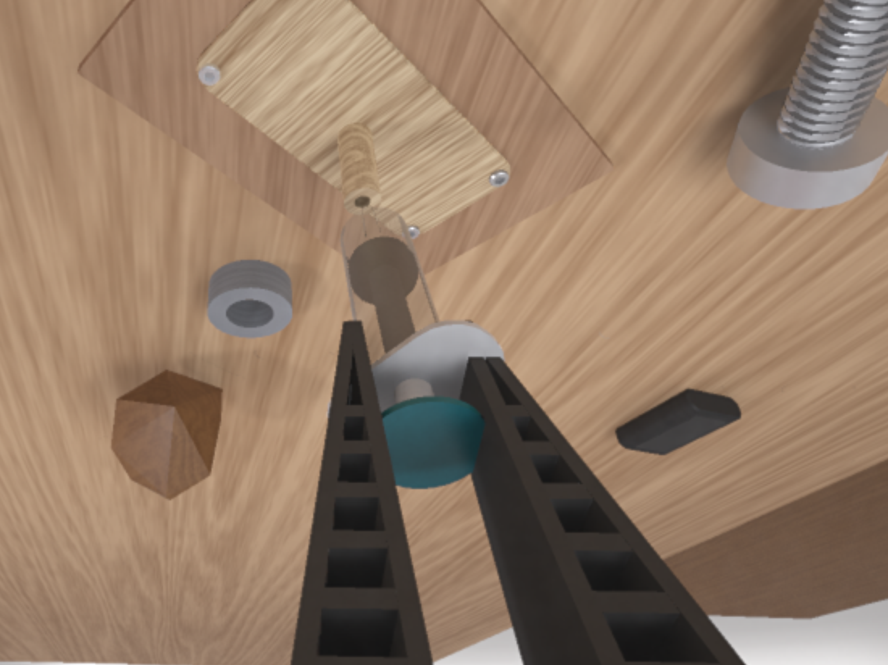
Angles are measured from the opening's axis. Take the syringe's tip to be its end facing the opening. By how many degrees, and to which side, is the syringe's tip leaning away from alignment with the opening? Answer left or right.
3 degrees, left
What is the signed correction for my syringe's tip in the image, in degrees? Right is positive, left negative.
3°
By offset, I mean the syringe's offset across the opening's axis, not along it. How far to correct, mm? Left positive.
1.1 mm
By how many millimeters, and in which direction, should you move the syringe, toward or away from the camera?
1.2 mm away from the camera
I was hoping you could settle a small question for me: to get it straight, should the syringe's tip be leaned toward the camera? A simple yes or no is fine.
Yes
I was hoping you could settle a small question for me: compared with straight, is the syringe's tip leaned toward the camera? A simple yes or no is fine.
No
